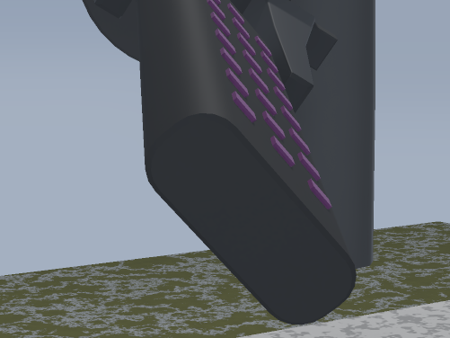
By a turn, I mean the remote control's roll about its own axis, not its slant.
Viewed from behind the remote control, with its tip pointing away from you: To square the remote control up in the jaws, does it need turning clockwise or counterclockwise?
clockwise
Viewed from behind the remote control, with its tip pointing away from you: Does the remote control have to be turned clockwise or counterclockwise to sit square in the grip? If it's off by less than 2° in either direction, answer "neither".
clockwise
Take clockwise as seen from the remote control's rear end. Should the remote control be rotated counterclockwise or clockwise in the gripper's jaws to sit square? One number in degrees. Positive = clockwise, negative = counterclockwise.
18
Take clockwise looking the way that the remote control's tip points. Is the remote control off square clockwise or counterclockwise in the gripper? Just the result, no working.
counterclockwise
